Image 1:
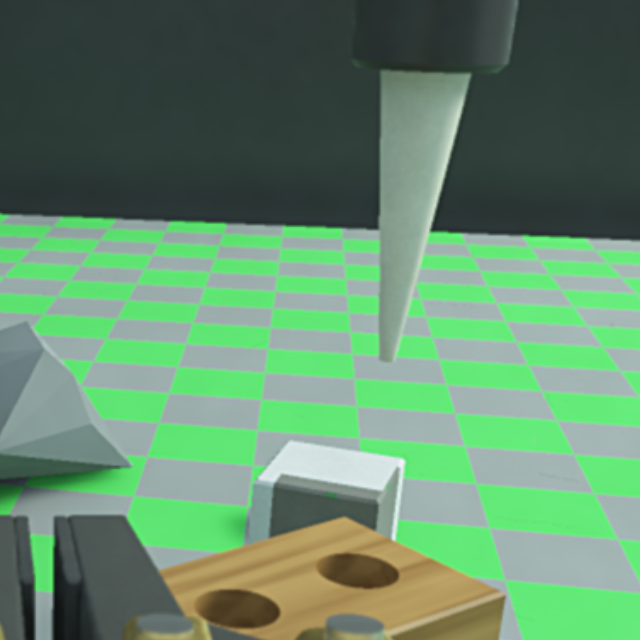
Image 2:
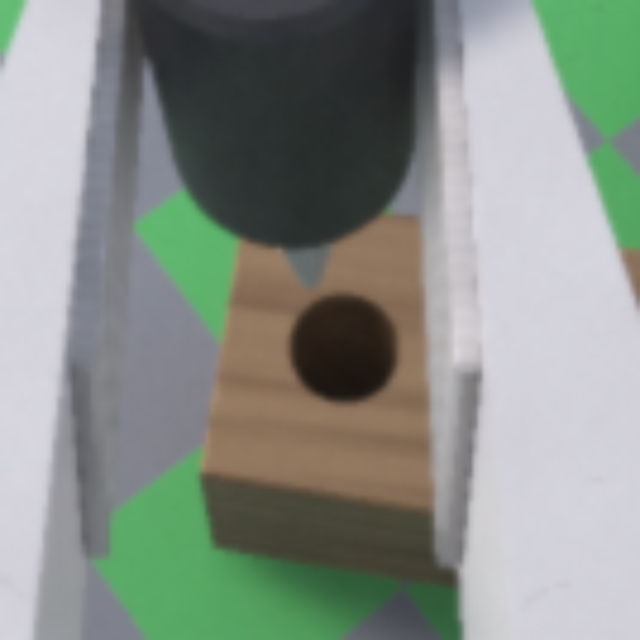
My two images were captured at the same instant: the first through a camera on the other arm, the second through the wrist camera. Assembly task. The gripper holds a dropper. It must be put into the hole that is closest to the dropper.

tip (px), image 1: (386, 360)
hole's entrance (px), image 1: (357, 570)
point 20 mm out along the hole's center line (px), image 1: (373, 431)
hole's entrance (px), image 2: (344, 348)
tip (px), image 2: (310, 277)
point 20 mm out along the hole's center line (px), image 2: (346, 290)
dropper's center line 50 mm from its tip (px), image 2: (285, 65)
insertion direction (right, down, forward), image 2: [0.04, 0.46, 0.88]
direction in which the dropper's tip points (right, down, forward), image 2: [0.07, 0.47, 0.88]
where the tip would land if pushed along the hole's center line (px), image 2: (310, 361)
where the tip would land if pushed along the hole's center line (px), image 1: (363, 560)
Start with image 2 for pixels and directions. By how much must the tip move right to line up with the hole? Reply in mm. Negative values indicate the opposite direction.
3.3
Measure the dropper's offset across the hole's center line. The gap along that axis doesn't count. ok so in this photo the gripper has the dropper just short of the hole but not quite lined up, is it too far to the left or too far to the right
too far to the left
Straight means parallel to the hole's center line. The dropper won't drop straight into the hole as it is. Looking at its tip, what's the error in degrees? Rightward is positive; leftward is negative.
+2°
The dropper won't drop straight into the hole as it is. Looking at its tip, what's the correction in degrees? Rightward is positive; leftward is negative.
-2°
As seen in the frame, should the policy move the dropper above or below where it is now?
Above
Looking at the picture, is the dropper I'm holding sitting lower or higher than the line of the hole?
lower
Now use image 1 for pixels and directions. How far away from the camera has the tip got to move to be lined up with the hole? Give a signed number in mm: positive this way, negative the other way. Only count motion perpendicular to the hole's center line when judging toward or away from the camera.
-3.5
